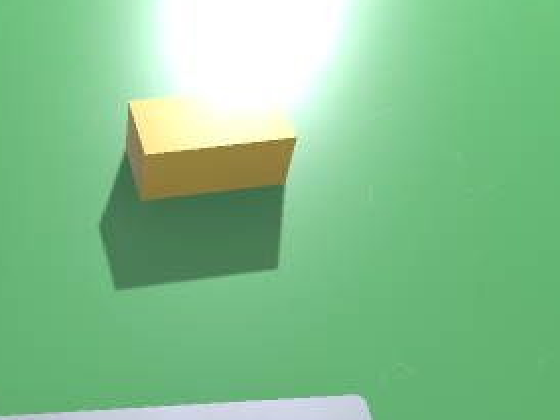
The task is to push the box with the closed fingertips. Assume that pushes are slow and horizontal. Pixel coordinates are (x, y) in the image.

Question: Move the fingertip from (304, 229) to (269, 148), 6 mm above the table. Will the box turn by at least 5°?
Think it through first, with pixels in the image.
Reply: In the image, it goes mostly up.
The center of mass is at (207, 142). Projected to the push's height, it's at (205, 154).
The push's line passes right of the center of mass.
Pushing up, right of the center of mass, turns it counterclockwise.
Answer: Yes
